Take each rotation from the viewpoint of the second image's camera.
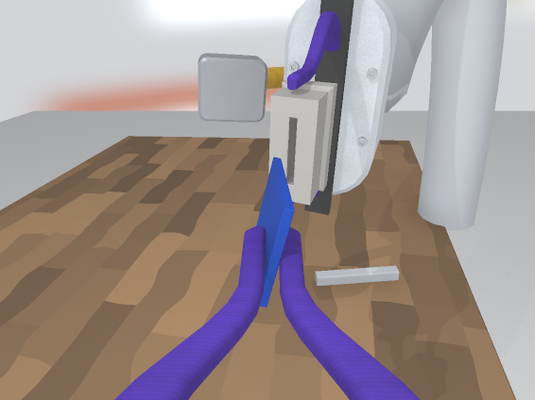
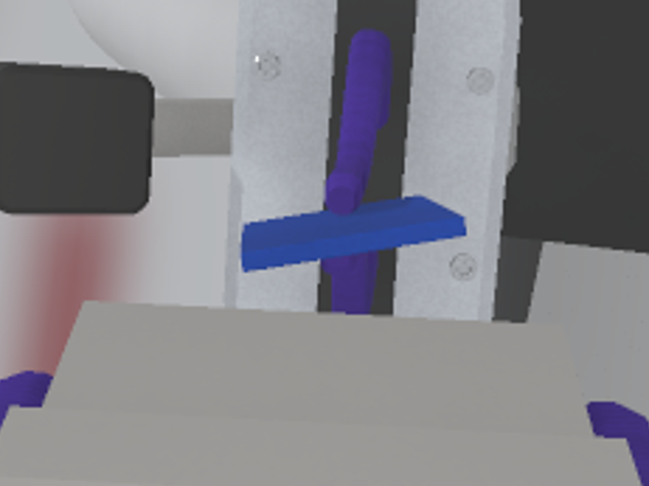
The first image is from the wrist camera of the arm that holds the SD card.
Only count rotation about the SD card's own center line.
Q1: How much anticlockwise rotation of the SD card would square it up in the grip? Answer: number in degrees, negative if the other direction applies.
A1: -13
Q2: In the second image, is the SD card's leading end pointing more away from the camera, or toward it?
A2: Toward
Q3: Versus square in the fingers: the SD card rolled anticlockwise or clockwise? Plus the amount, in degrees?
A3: 13° anticlockwise
